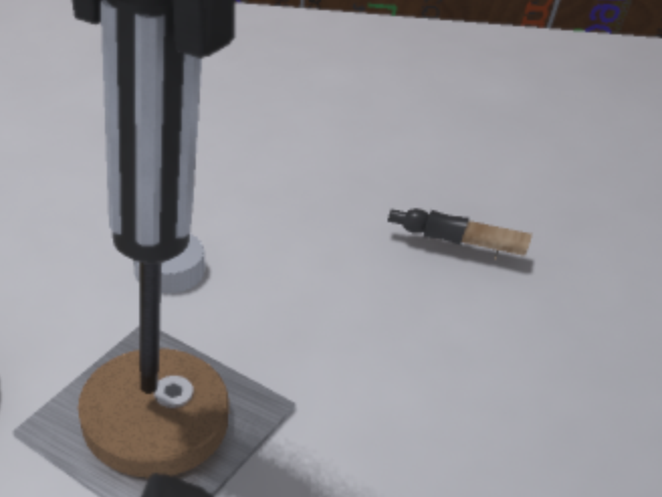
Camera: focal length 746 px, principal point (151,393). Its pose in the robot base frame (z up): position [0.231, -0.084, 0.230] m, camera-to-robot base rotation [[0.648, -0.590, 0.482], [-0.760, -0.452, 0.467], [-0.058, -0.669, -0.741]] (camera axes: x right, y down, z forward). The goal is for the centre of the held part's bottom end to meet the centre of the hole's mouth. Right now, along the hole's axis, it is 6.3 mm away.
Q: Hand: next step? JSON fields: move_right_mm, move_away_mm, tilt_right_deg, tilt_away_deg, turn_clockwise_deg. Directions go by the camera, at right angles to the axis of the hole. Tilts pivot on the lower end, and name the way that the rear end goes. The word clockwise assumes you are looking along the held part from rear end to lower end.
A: {"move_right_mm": 9.3, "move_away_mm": 3.9, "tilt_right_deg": -4, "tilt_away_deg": 0, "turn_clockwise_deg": -2}

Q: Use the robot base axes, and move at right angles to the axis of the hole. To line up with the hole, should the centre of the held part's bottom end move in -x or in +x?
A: +x

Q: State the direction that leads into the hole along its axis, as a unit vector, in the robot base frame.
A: [0.00, 0.00, -1.00]

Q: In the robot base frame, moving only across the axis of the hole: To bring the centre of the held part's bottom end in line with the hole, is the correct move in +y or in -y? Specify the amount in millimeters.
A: -y, 4 mm

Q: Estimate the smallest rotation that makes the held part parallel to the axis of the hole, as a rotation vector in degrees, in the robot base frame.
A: [-3, -3, 0]

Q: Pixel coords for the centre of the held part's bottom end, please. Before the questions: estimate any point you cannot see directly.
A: (149,388)

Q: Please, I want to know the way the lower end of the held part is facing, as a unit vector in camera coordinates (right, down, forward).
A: [-0.01, 0.67, 0.74]

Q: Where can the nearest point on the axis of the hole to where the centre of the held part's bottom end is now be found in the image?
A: (172,378)

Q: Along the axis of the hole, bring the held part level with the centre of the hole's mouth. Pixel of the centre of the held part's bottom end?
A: (150,399)
